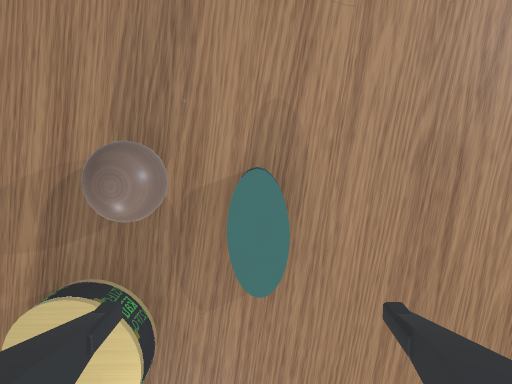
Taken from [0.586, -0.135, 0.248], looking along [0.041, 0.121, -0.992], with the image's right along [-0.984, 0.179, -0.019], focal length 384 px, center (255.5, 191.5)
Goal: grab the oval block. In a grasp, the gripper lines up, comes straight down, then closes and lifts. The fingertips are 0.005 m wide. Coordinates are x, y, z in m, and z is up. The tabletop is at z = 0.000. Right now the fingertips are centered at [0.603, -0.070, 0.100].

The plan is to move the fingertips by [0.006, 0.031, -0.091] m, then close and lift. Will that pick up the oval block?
No
